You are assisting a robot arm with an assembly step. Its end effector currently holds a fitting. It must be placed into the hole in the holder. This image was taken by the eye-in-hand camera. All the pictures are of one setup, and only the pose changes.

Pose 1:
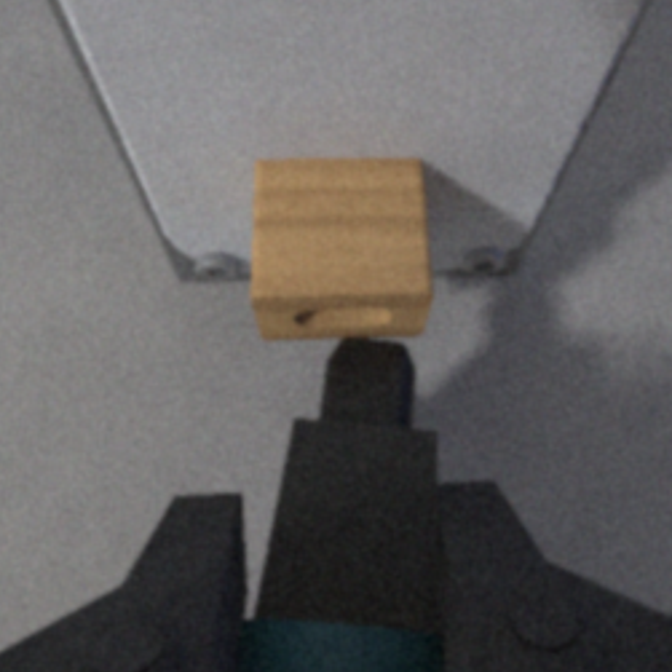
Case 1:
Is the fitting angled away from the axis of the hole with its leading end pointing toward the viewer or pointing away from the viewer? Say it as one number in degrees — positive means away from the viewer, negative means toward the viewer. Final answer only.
2

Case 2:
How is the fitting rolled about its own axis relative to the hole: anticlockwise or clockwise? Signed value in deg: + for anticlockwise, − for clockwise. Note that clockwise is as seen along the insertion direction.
0

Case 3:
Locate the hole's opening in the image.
(343, 318)

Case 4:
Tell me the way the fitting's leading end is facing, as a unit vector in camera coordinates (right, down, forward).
[0.08, -0.89, 0.46]

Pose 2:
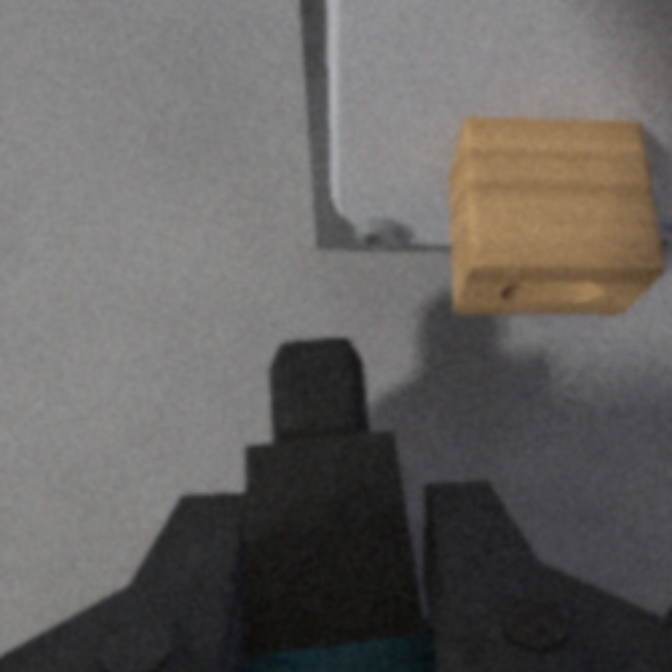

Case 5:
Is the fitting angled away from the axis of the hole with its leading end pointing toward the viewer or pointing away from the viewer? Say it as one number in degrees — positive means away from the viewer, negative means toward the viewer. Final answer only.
-7

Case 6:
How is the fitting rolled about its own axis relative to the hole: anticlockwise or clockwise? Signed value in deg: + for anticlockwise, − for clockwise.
0

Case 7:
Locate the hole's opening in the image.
(553, 292)

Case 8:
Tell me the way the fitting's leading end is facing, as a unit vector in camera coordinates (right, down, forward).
[-0.11, -0.95, 0.29]

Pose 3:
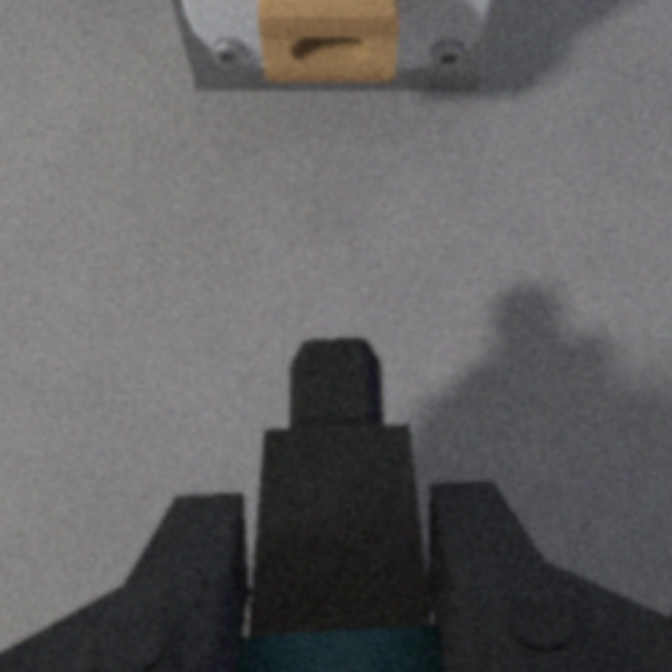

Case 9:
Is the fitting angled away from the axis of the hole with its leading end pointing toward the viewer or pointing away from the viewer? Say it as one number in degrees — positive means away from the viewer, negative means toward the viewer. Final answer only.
0

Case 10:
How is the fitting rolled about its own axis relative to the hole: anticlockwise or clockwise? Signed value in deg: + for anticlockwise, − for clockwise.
0

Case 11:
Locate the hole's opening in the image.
(329, 51)

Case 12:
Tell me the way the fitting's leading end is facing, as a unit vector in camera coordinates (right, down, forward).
[-0.06, -0.91, 0.42]

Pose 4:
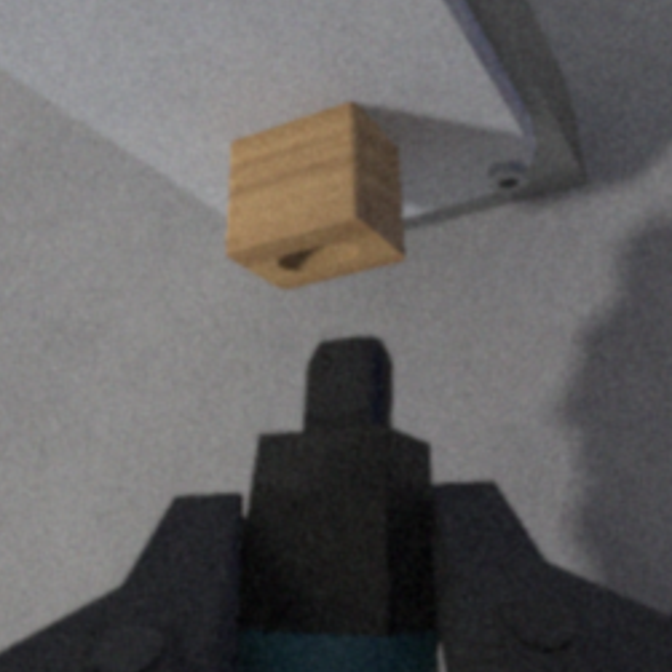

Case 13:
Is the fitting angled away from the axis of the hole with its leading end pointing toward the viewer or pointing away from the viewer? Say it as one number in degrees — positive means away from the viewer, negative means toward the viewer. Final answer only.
-2

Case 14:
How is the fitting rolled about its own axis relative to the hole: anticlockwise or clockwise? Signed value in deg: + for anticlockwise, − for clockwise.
-1

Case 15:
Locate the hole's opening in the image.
(317, 257)

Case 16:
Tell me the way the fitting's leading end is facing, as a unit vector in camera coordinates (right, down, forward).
[0.01, -0.92, 0.40]

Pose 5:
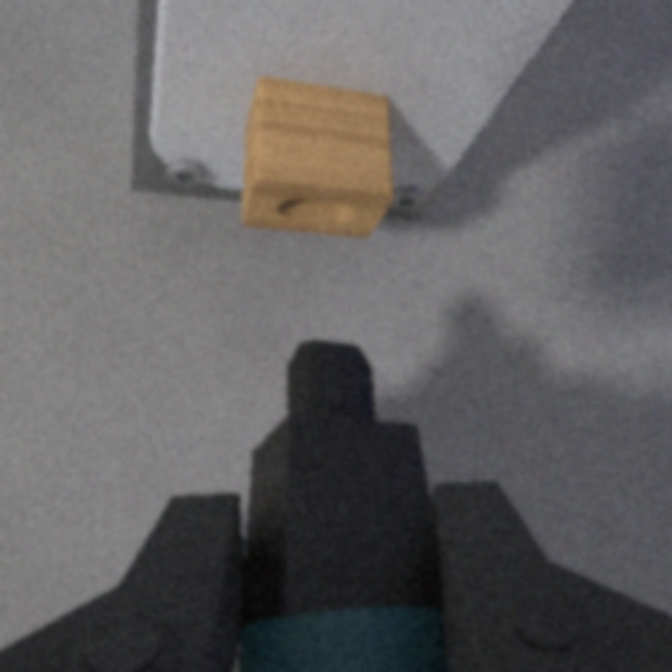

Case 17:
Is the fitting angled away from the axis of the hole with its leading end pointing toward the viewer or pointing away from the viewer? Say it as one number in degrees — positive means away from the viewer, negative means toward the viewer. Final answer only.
7

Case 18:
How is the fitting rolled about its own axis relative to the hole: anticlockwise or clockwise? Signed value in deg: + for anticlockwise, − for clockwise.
-10

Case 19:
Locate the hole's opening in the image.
(316, 211)

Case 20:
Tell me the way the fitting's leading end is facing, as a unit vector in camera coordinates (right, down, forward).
[-0.10, -0.84, 0.53]

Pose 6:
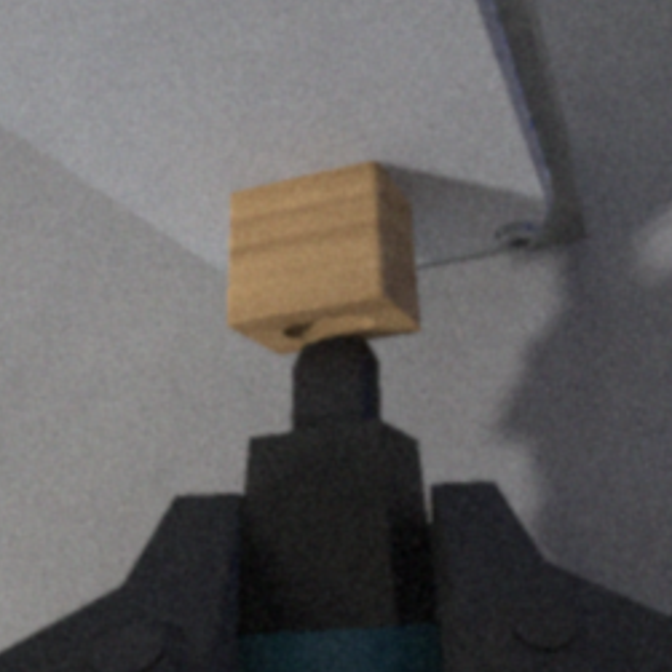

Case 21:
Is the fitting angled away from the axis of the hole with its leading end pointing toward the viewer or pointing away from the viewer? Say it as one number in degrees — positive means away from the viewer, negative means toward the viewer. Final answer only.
1

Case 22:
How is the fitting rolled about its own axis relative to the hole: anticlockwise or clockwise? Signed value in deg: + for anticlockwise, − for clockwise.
2

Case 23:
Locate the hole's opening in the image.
(327, 328)

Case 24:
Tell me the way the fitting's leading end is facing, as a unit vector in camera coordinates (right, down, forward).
[-0.06, -0.90, 0.43]

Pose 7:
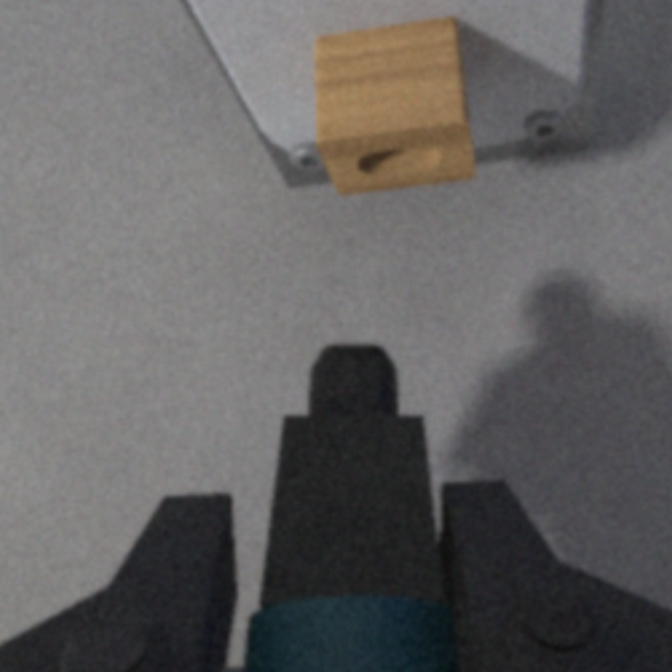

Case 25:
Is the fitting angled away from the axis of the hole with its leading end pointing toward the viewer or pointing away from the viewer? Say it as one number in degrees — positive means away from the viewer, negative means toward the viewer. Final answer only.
11

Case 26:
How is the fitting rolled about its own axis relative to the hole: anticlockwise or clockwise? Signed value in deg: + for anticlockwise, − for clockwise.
-13

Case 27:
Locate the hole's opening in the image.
(399, 161)

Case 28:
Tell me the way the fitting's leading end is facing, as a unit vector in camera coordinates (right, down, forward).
[-0.03, -0.80, 0.60]

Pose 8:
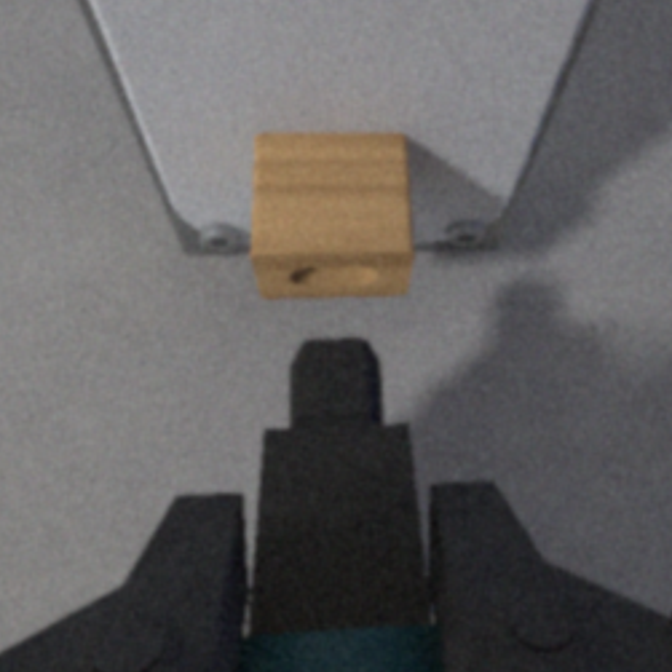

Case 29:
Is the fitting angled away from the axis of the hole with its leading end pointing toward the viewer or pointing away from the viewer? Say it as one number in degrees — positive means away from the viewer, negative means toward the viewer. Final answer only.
0

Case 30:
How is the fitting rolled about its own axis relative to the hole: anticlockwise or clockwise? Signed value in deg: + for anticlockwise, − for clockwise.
0

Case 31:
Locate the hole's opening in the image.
(334, 276)

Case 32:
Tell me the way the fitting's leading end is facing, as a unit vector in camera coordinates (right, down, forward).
[-0.06, -0.90, 0.43]
